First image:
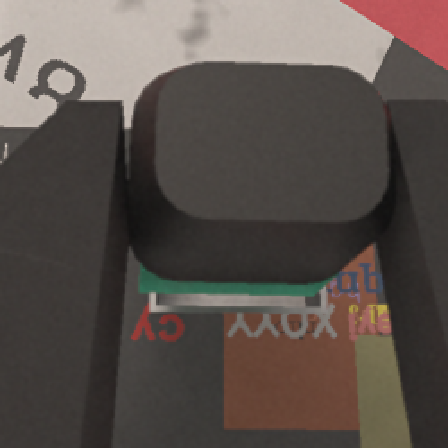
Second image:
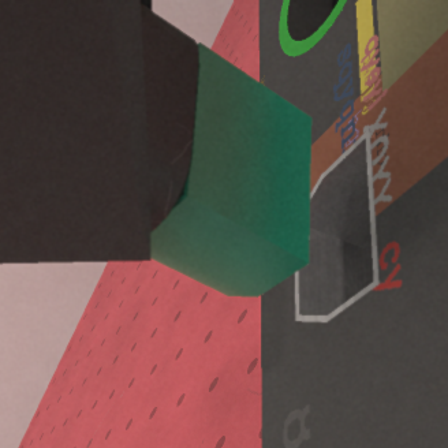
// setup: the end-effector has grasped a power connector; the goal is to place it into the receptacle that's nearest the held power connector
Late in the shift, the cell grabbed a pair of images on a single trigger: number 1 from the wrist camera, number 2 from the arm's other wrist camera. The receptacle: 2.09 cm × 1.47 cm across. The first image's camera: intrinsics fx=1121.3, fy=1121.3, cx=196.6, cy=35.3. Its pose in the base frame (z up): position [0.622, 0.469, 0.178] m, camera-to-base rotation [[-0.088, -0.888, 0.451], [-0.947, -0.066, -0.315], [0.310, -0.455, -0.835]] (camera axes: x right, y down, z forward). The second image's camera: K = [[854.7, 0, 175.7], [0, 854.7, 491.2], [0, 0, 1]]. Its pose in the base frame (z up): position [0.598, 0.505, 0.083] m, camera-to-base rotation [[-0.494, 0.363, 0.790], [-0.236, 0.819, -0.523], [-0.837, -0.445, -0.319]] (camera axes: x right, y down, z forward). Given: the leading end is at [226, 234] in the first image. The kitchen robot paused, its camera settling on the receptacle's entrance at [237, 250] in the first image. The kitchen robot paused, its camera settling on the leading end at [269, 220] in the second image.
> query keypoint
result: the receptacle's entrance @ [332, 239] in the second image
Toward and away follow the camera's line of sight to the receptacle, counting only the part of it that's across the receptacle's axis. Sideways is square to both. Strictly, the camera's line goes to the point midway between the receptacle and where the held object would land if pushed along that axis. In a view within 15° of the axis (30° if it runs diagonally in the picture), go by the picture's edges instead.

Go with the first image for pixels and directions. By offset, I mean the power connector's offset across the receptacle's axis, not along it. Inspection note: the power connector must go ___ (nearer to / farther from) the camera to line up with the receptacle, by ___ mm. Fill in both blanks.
Farther from, 1.7 mm

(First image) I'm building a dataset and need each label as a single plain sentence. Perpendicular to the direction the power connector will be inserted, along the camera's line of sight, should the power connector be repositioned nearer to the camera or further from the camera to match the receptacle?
It should be repositioned further from the camera.

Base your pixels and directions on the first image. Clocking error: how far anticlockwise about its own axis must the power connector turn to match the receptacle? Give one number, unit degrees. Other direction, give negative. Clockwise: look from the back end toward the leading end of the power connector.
0

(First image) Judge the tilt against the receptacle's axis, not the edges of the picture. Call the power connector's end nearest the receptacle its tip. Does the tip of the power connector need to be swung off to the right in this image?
Yes.

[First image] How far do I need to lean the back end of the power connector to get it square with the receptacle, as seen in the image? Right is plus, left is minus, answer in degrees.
-4°

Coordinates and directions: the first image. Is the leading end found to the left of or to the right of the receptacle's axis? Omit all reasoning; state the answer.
Left

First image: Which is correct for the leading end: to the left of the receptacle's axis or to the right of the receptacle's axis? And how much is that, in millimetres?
1.7 mm left

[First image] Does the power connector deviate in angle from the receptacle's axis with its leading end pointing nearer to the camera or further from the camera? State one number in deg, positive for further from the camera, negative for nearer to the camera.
7
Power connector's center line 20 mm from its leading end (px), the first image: [244, 197]
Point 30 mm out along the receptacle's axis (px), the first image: [252, 161]
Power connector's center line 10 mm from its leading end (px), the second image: [204, 182]
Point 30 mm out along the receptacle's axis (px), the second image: [118, 157]
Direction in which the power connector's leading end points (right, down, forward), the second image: [0.81, 0.26, 0.52]
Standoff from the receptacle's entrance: 10.5 mm
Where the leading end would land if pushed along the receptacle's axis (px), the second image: [339, 246]
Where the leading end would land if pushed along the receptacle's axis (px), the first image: [222, 260]
